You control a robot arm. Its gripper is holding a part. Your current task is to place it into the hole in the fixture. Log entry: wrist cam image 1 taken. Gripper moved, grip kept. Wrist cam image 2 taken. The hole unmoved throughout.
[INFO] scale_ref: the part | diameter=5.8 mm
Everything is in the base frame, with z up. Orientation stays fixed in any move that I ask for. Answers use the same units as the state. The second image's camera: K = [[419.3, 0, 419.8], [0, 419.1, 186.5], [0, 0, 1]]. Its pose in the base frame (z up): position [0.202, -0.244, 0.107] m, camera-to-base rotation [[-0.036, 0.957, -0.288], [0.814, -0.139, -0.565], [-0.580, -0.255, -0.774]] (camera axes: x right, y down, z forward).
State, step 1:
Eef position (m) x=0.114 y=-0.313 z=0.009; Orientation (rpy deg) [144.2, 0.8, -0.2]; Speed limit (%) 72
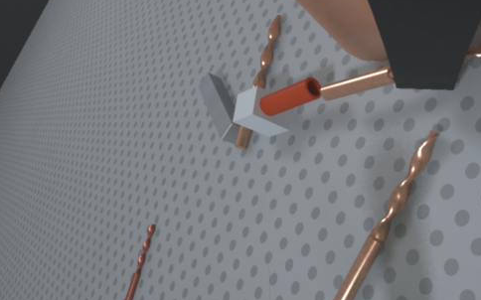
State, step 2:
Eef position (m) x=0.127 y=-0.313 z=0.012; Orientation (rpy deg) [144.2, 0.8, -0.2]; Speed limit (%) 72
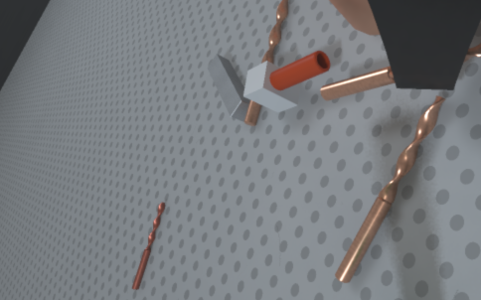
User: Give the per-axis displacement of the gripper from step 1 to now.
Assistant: x=0.013 y=0.000 z=0.003
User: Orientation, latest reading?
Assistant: [144.2, 0.8, -0.2]
